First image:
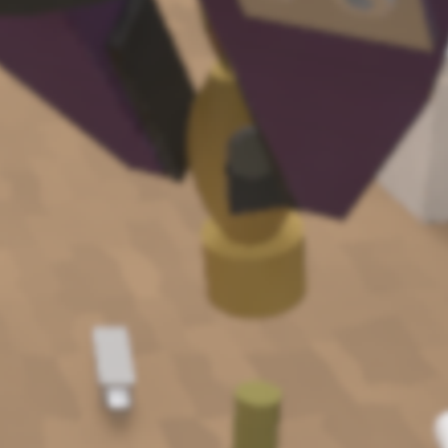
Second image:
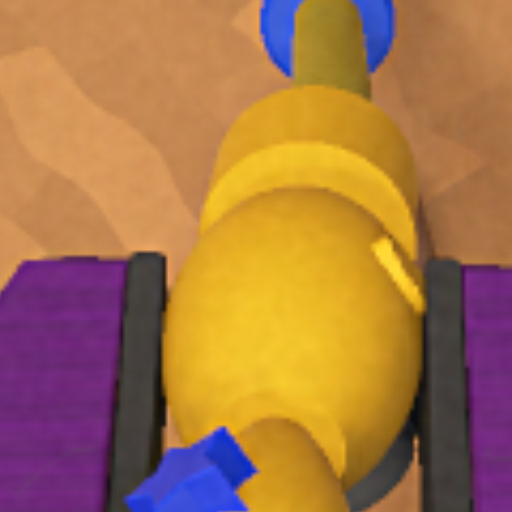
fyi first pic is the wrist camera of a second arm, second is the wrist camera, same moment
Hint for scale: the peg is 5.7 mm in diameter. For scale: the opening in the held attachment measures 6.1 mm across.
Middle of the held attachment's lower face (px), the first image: [256, 291]
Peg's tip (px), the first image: [258, 392]
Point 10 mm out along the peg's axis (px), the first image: [263, 319]
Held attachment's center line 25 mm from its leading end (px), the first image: [242, 108]
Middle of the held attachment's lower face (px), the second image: [316, 179]
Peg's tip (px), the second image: [333, 131]
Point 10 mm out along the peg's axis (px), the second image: [335, 168]
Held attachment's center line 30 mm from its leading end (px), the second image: [276, 450]
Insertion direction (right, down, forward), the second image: [0.00, -0.07, 1.00]
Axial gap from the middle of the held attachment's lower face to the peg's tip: 13.4 mm
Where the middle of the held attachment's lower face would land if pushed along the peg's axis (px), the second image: [315, 128]
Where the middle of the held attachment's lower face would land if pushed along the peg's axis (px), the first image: [250, 389]

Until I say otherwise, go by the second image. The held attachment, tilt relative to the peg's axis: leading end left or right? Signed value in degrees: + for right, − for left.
3.6

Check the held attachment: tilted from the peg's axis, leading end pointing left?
No

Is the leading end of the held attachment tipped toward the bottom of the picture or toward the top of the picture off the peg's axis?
Up

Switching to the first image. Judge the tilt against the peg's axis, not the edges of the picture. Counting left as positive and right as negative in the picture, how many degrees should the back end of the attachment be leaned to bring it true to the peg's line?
-6.9°
